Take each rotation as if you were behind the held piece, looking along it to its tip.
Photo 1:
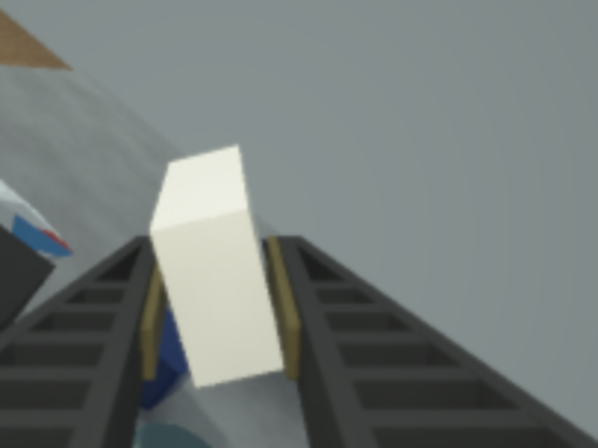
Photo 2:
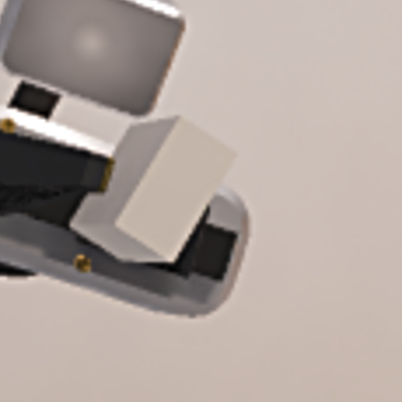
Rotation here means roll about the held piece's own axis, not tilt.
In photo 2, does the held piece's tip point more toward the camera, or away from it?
toward
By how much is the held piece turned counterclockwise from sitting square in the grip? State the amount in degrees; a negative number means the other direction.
14.0
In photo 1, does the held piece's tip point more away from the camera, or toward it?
away
